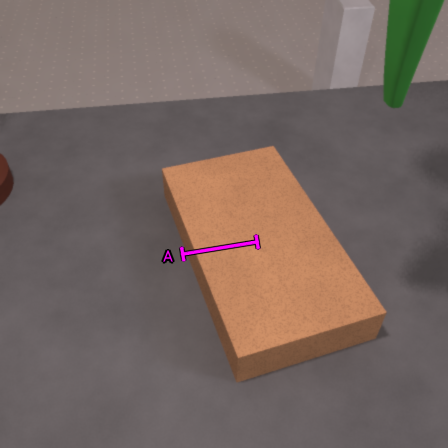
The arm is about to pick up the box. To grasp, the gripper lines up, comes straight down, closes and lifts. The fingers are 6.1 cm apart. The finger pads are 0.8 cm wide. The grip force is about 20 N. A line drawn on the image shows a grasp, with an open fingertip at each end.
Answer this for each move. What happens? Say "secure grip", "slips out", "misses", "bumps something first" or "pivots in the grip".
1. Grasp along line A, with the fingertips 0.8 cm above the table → bumps something first
